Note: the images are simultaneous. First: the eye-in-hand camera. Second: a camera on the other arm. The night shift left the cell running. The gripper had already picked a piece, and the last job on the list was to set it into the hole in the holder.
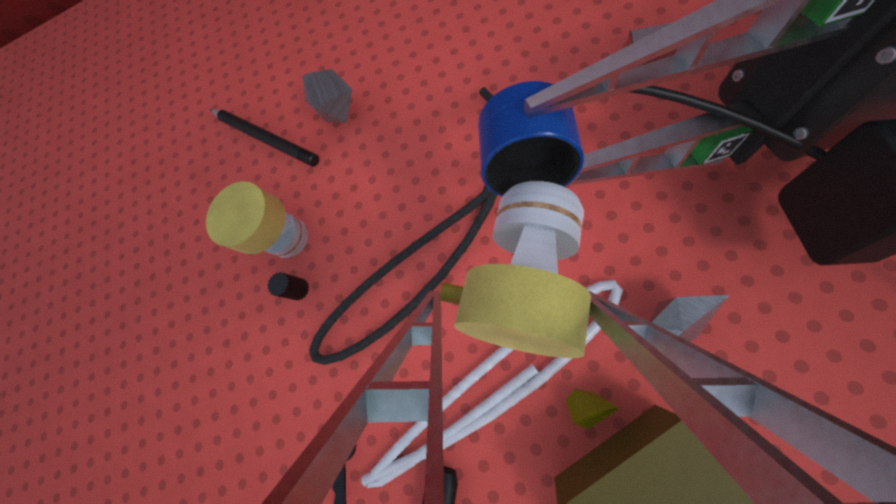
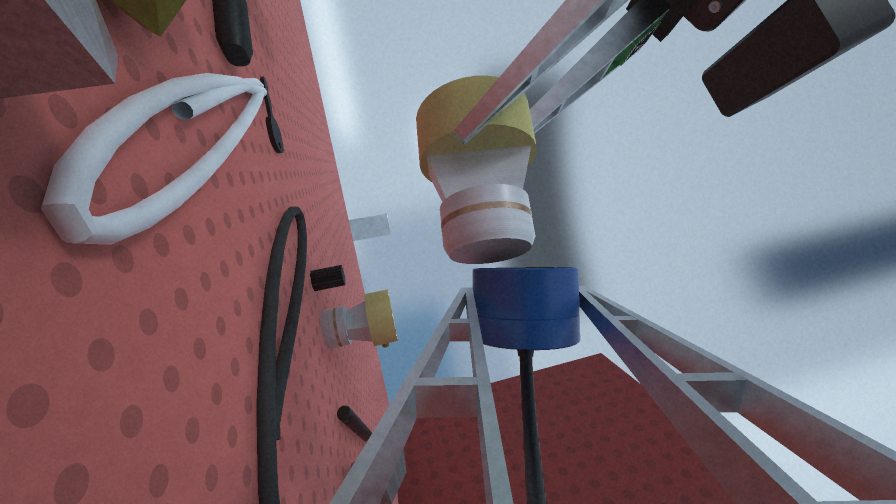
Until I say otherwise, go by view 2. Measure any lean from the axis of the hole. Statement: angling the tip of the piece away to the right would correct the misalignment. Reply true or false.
false
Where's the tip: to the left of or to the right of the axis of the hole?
left
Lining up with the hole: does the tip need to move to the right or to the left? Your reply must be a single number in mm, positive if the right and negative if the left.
11.0
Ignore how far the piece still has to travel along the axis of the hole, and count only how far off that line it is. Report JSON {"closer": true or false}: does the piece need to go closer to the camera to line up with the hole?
{"closer": false}
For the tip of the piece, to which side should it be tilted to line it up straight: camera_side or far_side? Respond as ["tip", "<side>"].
["tip", "far_side"]
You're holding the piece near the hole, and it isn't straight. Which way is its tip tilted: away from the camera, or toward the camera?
toward
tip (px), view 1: (541, 202)
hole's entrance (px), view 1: (531, 171)
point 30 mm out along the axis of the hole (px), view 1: (542, 247)
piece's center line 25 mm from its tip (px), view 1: (530, 263)
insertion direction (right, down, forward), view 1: [-0.01, -0.90, 0.44]
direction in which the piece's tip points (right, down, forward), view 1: [0.24, -0.91, 0.34]
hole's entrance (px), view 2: (523, 267)
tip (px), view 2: (490, 252)
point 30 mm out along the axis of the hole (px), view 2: (521, 180)
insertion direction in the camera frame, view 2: [0.02, 1.00, -0.03]
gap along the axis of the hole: 5.2 mm
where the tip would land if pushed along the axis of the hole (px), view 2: (490, 268)
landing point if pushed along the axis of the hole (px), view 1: (539, 190)
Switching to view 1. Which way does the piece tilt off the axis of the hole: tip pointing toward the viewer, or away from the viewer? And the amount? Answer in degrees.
1 deg toward
